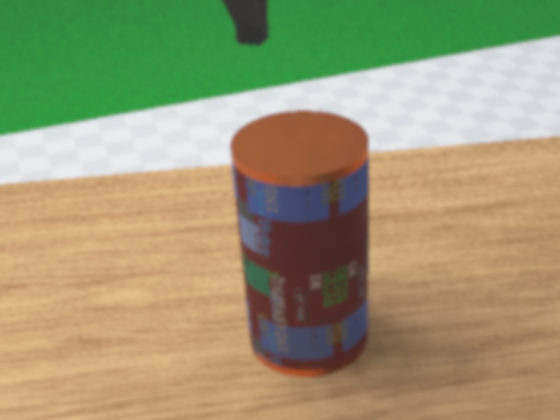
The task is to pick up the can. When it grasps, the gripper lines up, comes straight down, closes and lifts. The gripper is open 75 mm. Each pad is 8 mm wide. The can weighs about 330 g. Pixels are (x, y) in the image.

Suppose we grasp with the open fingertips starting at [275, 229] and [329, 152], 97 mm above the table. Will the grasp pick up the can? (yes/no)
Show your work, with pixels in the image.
Way in: clear.
The fingers overlap it by 25 mm from their tips.
Width at the pads: 65 mm
Once gripped, the pads press on it head-on.
Weight: about 330 g
Center of mass: [304, 246], 2 mm horizontally from the middle of where it's gripped
The pads can hold that.
Answer: yes
